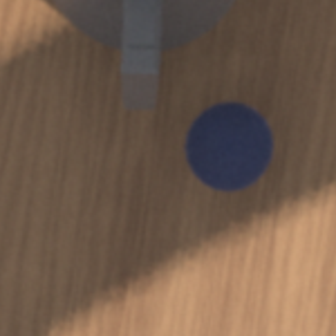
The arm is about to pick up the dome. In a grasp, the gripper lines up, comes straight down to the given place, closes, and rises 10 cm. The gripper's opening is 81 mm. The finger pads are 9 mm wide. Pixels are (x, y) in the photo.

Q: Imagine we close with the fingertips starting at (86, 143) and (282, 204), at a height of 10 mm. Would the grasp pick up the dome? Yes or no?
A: No
